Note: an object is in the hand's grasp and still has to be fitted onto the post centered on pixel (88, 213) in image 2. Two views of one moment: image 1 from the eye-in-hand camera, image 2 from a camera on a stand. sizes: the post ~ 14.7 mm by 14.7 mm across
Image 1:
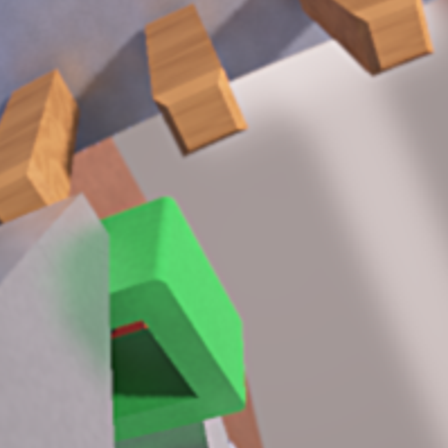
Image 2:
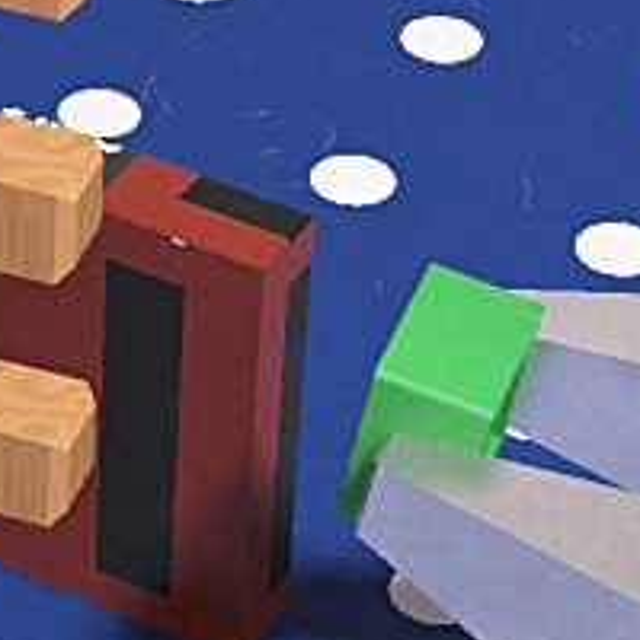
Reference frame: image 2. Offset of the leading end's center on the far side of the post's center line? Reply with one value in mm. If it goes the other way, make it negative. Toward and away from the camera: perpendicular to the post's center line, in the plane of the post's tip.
12
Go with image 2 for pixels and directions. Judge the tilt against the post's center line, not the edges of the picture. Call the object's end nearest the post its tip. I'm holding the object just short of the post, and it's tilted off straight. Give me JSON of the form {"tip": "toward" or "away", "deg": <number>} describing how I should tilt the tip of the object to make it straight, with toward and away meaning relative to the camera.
{"tip": "away", "deg": 5.1}
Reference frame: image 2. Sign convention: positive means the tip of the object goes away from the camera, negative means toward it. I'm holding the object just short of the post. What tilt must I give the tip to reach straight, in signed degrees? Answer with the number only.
5.1
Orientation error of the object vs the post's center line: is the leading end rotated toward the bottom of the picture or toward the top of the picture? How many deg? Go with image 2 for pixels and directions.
Up, 7.0 degrees
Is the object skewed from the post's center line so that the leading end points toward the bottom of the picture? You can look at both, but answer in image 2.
No
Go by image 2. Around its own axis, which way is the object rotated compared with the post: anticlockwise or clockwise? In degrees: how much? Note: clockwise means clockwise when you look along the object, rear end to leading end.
0.0 degrees
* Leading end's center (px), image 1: (129, 290)
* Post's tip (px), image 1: (203, 117)
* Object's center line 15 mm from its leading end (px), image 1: (117, 370)
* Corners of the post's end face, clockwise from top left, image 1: (166, 106), (217, 83), (238, 128), (189, 150)
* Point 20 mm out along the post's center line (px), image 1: (217, 164)
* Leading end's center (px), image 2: (382, 386)
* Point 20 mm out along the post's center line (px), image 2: (232, 247)
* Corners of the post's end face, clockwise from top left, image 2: (103, 158), (101, 222), (73, 268), (75, 203)
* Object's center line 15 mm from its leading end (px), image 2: (490, 427)
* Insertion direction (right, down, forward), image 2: [-0.92, -0.21, 0.32]
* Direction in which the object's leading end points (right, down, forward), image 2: [-0.91, -0.34, 0.24]
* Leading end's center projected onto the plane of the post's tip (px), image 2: (88, 313)
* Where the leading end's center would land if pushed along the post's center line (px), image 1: (124, 158)
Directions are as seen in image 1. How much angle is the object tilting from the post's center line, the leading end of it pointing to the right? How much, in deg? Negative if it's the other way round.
8.4
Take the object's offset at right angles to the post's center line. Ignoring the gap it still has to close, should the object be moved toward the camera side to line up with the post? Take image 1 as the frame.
Yes
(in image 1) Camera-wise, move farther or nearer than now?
Nearer
